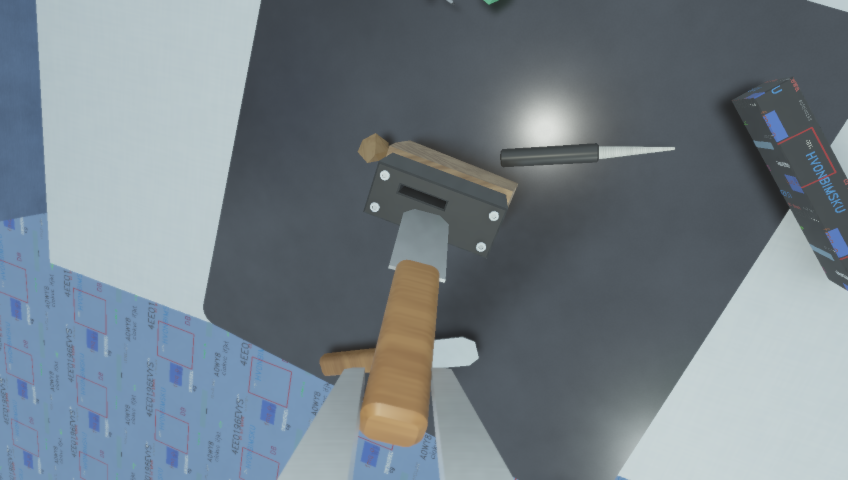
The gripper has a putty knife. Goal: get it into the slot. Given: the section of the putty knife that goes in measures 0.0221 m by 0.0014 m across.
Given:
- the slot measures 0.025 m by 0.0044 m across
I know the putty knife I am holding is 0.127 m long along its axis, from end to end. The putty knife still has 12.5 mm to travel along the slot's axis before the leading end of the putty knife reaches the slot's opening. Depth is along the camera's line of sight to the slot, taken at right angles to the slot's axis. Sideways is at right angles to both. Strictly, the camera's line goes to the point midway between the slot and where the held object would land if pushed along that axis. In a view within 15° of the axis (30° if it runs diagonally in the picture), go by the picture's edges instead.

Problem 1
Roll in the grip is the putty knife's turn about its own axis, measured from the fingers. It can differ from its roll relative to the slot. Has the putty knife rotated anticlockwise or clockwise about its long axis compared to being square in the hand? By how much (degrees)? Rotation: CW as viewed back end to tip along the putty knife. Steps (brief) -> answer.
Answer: Across its tip, its midline runs from (414, 209) to (439, 216)
Square in the fingers, that would run from (414, 212) to (439, 213)
So it's rolled about 12° clockwise
Answer: clockwise, 12°

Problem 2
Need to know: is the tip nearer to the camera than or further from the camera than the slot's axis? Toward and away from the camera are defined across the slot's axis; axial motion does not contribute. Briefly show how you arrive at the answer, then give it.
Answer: Tip at (427, 212), slot at (422, 197)
Gap along the axis ≈ 12.5 mm
Pushed straight in, it lands at (430, 206)
Its miss has a component of 4.1 px further from the camera
Scale that way ≈ 1.89 px/mm
Offset = 4.1 / 1.89 = 2.2 mm
Answer: further

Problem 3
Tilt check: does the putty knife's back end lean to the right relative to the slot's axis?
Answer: yes

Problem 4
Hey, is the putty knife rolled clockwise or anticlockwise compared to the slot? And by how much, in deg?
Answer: anticlockwise, 4°

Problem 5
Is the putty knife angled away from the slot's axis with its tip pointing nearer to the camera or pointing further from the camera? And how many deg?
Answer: nearer, 7°

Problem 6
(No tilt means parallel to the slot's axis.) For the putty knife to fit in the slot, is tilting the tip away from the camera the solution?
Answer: Yes

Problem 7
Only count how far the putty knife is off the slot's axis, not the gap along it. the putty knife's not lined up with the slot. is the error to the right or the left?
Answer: to the right

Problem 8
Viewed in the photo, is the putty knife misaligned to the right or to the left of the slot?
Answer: Right

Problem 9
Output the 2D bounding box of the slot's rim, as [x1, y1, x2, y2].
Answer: [397, 184, 446, 209]

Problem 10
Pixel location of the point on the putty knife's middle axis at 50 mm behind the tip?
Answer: (418, 266)

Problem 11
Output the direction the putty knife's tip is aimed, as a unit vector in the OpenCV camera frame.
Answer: [0.07, -0.47, 0.88]

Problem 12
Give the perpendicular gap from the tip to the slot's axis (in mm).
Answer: 6.5 mm
